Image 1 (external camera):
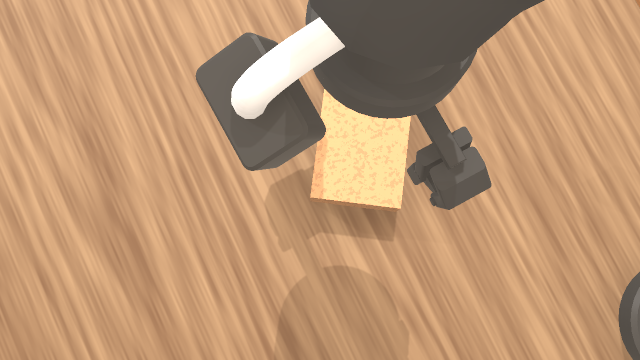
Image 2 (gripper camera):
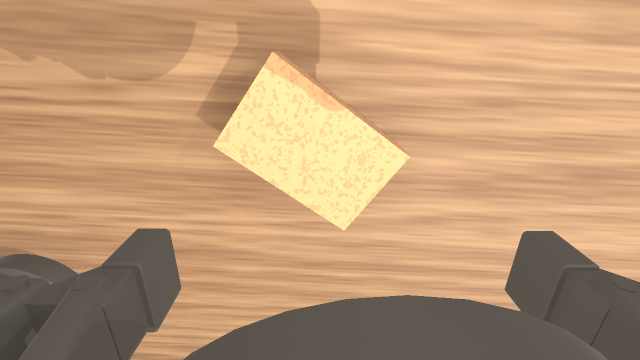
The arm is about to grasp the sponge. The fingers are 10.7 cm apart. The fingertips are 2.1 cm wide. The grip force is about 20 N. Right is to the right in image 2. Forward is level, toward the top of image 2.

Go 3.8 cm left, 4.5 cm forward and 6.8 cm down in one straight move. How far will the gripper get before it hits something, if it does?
All the way
